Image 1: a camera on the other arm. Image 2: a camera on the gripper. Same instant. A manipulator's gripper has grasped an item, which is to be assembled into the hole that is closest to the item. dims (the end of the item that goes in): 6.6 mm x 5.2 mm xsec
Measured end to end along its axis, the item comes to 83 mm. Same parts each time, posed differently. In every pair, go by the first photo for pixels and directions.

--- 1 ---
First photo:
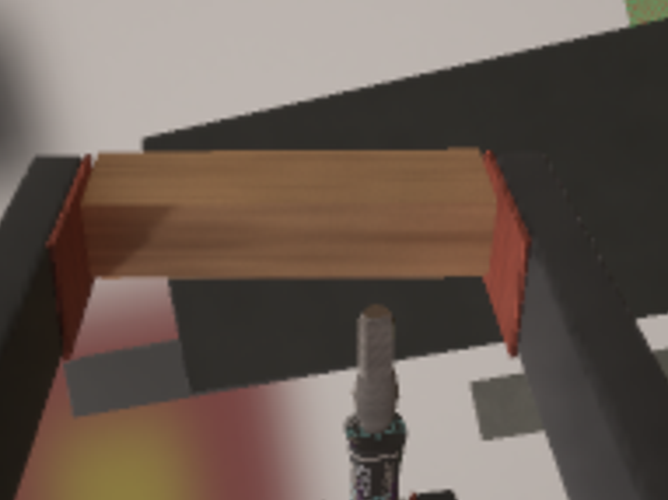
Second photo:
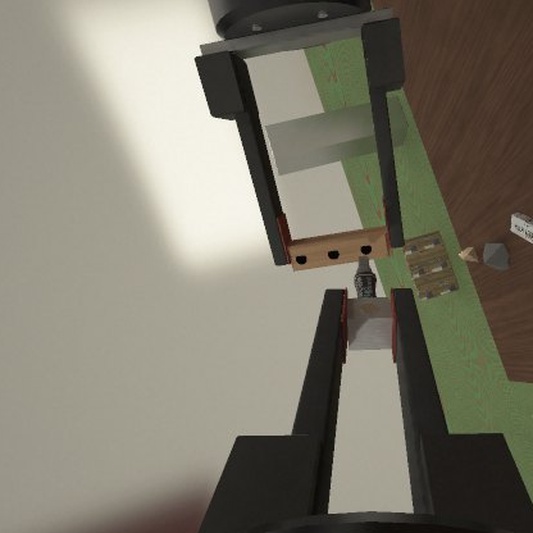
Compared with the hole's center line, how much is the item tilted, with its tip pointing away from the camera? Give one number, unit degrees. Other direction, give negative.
-4

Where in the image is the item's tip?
(376, 313)

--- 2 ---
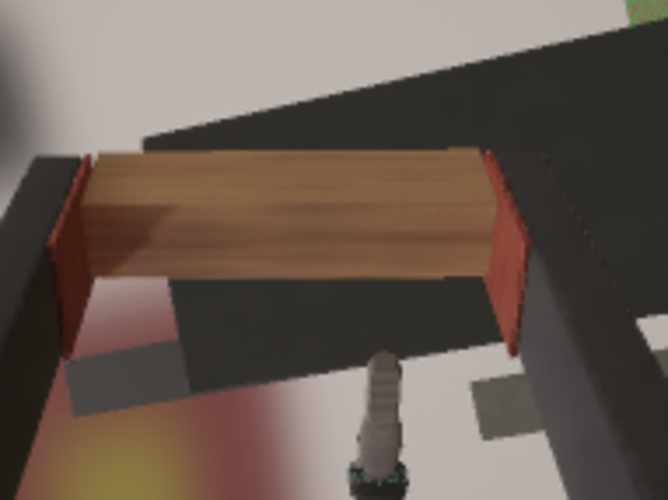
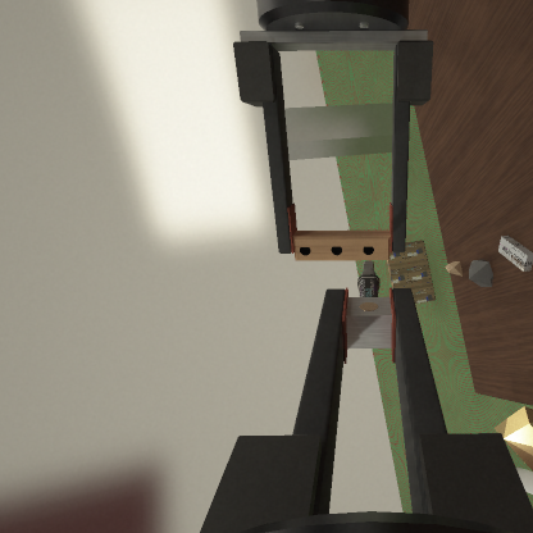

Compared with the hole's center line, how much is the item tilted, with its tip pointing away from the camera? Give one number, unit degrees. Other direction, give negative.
0

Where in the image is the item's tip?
(385, 359)

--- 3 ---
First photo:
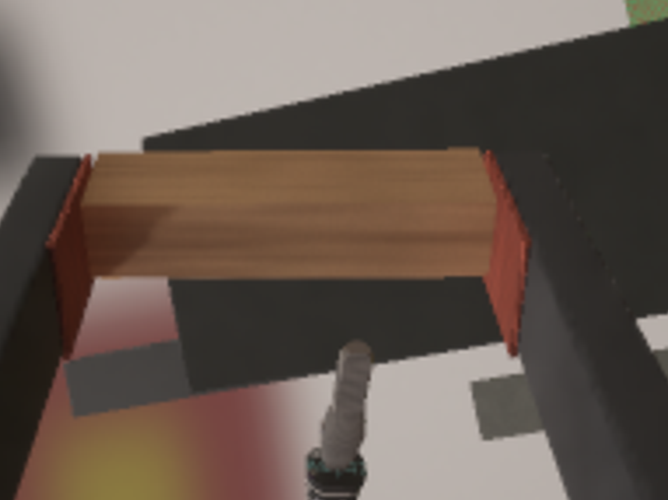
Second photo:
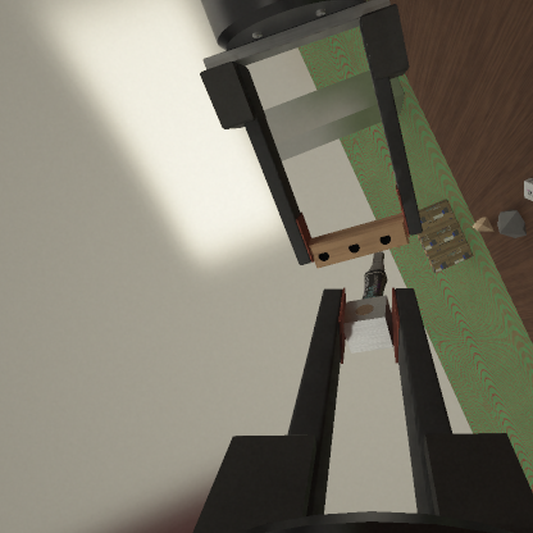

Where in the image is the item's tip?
(358, 348)

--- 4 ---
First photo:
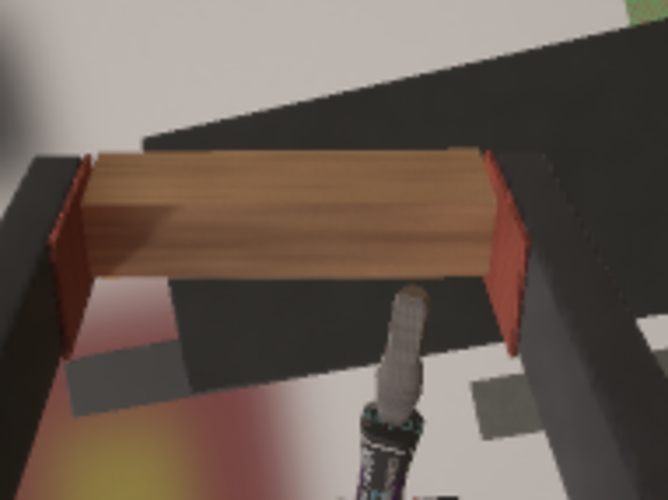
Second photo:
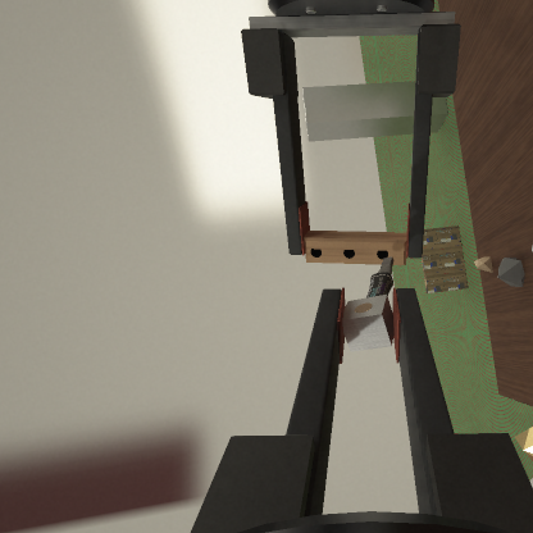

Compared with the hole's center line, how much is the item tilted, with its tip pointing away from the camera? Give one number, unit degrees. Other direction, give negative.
1

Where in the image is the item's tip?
(414, 292)
